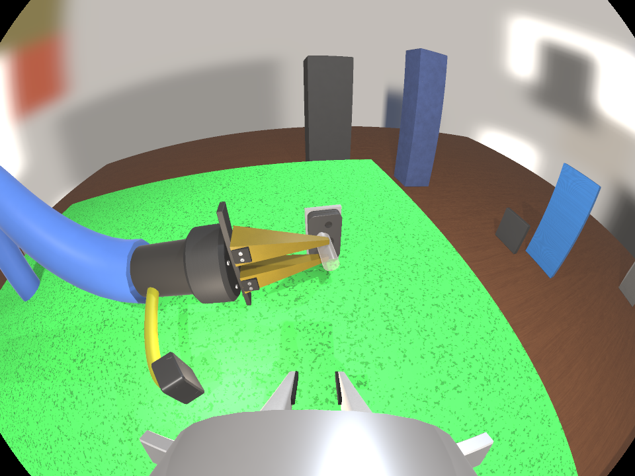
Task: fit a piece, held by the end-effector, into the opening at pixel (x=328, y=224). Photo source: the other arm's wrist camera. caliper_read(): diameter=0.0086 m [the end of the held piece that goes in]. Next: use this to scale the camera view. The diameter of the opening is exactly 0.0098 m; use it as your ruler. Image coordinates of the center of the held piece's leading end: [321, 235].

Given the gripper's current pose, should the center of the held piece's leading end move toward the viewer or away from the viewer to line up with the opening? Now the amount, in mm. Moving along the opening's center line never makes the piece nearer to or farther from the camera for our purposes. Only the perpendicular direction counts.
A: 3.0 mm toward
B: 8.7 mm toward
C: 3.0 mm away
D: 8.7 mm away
D
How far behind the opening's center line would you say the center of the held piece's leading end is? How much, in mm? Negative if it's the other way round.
-8.7
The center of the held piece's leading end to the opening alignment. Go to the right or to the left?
Right
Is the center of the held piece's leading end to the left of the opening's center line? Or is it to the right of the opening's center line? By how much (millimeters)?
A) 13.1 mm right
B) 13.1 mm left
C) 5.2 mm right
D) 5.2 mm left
B
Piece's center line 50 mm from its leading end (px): [331, 264]
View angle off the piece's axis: 38°
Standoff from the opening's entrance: 24.9 mm
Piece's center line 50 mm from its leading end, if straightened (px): [331, 264]
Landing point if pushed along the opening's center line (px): [316, 223]
